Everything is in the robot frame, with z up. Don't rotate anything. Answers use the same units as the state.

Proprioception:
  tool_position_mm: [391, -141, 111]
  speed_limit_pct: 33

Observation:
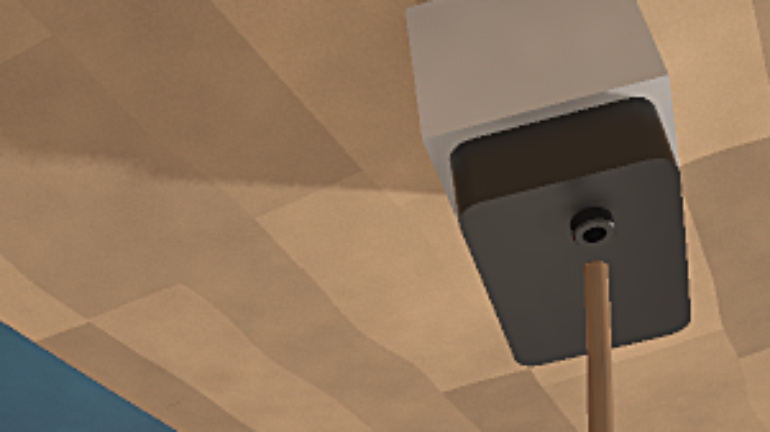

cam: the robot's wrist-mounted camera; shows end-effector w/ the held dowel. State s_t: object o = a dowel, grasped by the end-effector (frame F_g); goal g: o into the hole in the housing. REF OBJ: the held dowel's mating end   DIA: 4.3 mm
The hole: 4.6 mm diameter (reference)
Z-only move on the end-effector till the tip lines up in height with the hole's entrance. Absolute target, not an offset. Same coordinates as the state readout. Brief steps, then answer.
Now at [391, -141, 111]
Move by [0, 0, -6]
x: 391 + 0 = 391
y: -141 + 0 = -141
z: 111 - 6 = 105
=> [391, -141, 105]
